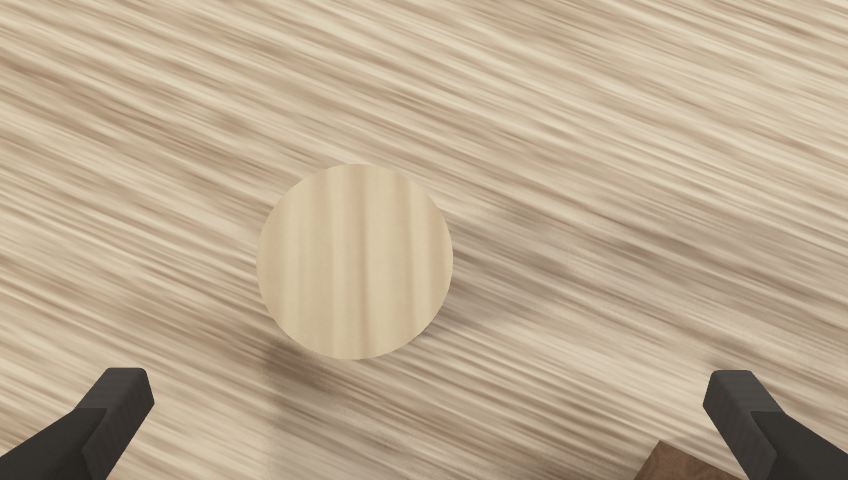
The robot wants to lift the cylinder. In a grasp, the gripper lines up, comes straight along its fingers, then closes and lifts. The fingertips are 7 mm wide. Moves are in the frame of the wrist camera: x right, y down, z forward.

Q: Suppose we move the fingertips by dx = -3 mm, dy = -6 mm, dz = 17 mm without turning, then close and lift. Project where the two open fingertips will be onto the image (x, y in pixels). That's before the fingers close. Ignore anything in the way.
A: [178, 339] and [655, 341]

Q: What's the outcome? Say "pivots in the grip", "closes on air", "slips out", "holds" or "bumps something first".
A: slips out

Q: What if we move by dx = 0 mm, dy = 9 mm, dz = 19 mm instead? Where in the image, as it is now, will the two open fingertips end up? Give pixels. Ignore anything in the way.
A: [192, 403] and [663, 405]

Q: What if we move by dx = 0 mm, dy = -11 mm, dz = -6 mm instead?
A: [135, 334] and [722, 337]
